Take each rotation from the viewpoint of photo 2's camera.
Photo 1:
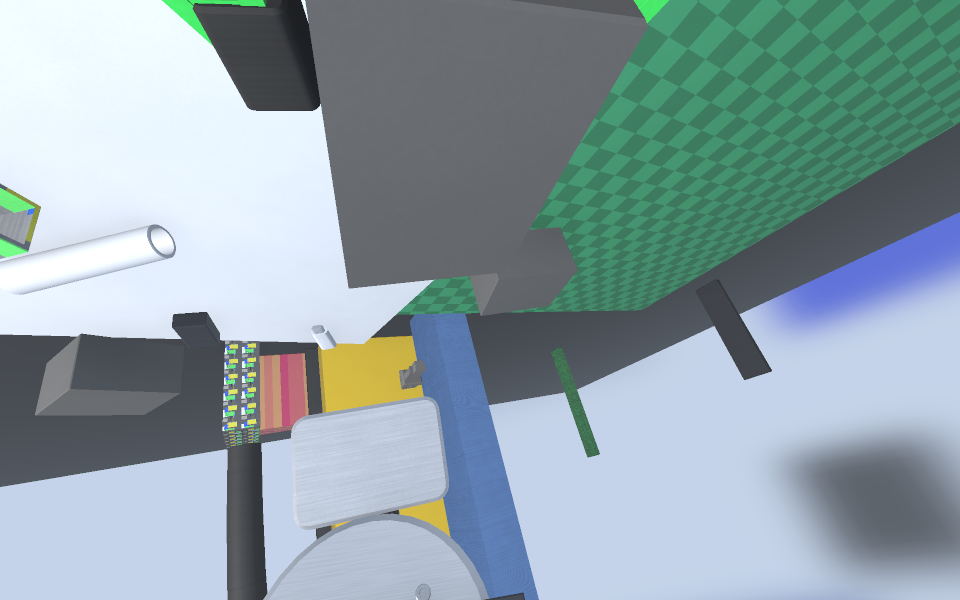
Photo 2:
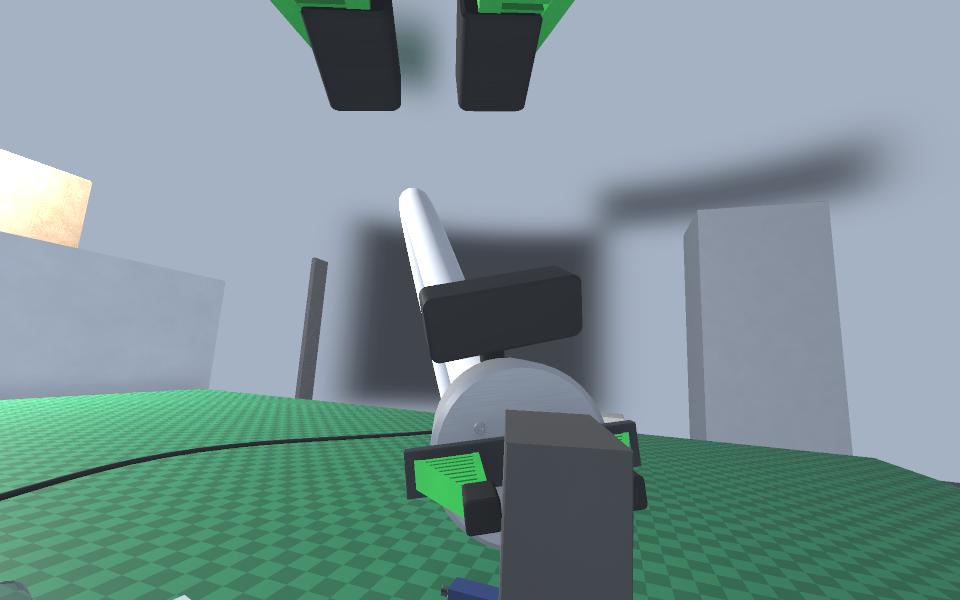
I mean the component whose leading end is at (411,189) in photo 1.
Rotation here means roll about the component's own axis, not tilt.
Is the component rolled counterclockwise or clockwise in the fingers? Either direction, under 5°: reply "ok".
clockwise
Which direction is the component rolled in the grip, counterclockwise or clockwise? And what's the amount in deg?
clockwise, 9°
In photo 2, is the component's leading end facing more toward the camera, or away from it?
toward
